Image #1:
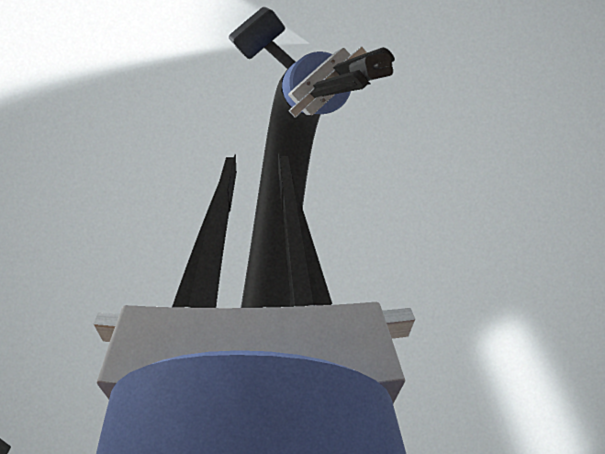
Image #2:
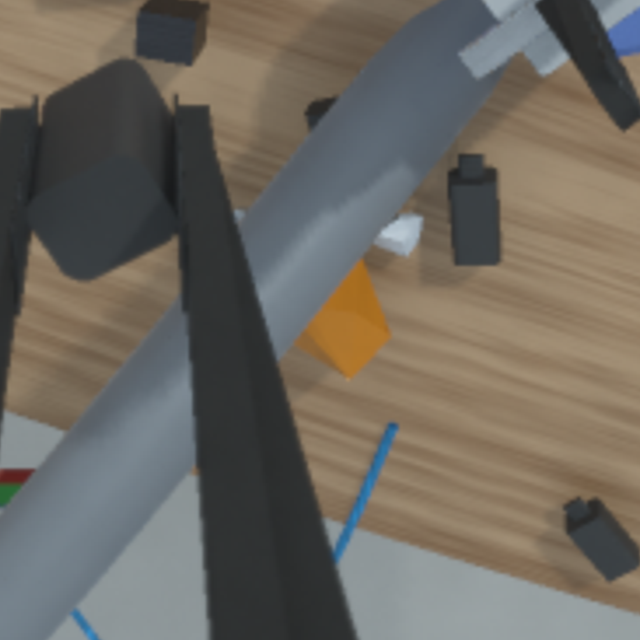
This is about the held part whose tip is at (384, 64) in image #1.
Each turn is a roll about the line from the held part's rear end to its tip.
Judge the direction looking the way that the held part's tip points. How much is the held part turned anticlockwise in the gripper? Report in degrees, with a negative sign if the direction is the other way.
29

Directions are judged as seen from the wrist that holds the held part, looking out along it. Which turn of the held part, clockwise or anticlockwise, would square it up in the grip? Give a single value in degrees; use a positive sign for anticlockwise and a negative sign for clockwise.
-29

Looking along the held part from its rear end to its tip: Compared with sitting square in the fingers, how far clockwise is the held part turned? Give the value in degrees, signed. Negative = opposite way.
-29

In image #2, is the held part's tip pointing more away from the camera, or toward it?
away
